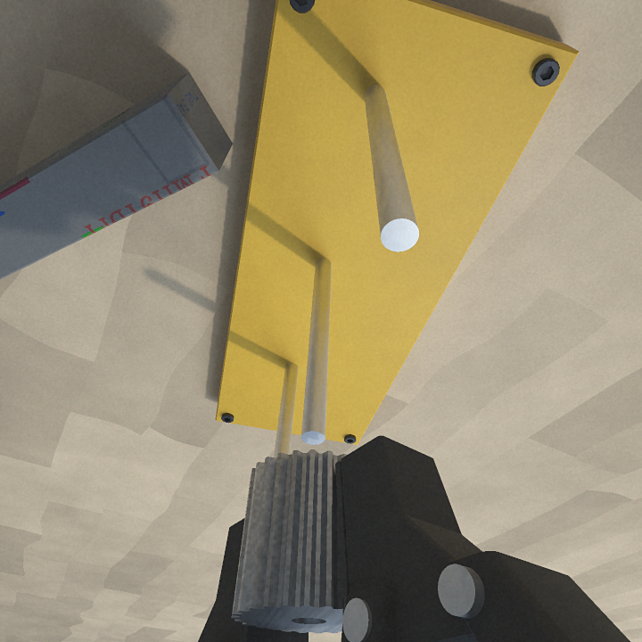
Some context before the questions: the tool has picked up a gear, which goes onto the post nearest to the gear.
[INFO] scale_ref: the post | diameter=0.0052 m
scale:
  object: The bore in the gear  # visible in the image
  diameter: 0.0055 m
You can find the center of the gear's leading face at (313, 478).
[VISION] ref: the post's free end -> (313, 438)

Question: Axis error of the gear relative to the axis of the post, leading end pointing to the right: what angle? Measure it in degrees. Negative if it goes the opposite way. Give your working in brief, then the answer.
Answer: Leading end at (313, 478)
20 mm back along its center line: (309, 601)
If it were straight, that would be at (307, 598)
The difference has a component of 2.4 px to the right
At about 6.32 px/mm, that's 2.4 / 6.32 = 0.4 mm
Its rear end leans asin(0.4 / 20) = 1° that way, so its leading end points to the left
So: -1

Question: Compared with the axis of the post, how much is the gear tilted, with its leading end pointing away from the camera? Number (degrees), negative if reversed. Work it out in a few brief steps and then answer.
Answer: If it were straight, the gear would be seen about 62° from end-on
It's seen about 67° from end-on
Its rear end leans 67 - 62 = 5° further from the camera, so its leading end points nearer to the camera
So: -5
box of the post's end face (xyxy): [301, 431, 325, 444]
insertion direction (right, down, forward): [0.04, -0.67, 0.74]
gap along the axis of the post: 11.2 mm
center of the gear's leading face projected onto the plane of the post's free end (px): (316, 428)
